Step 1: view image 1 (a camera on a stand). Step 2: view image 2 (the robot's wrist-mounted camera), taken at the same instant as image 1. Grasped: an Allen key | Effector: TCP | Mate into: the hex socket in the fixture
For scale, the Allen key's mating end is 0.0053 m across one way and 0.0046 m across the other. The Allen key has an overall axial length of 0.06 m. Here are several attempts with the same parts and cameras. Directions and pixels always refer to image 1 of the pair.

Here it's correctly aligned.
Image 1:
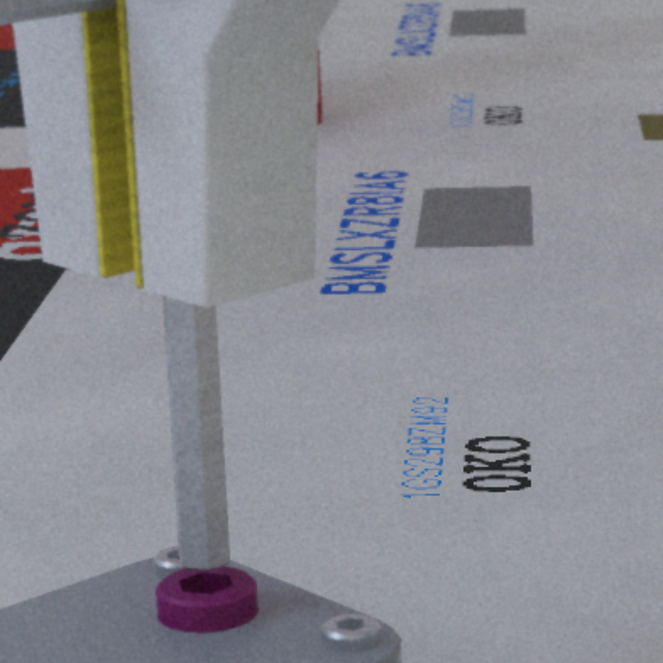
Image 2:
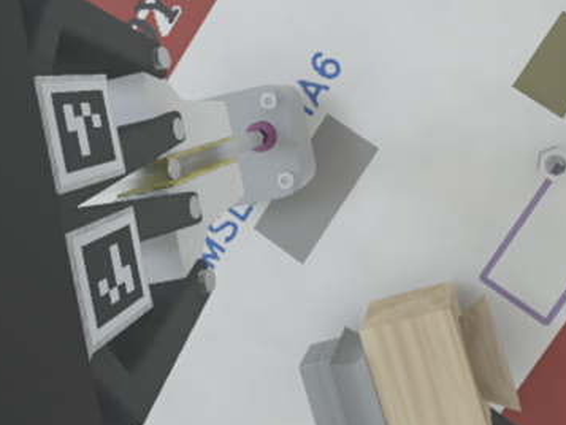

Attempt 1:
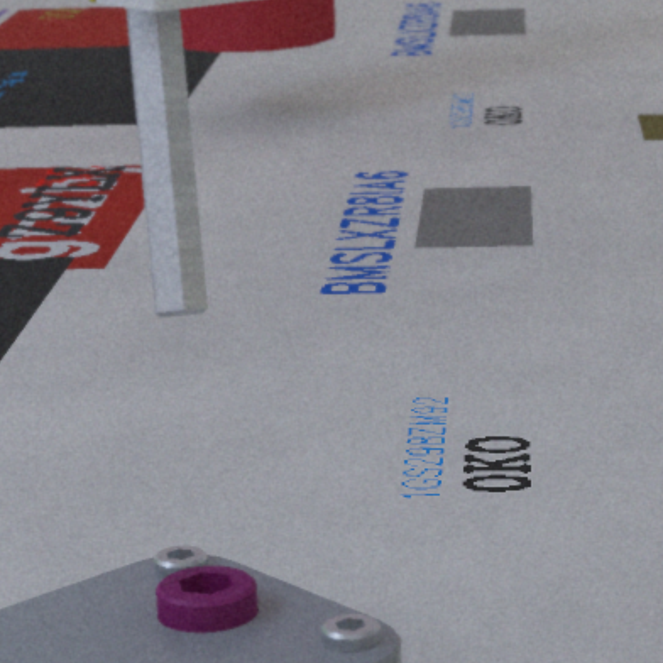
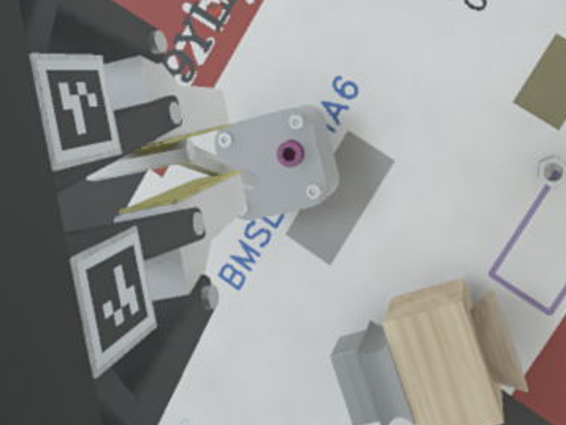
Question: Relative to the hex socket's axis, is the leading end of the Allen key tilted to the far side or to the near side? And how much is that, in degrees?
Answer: Near side, 19°

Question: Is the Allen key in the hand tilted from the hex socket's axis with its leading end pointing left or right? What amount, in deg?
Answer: Right, 2°
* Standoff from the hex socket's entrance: 28 mm
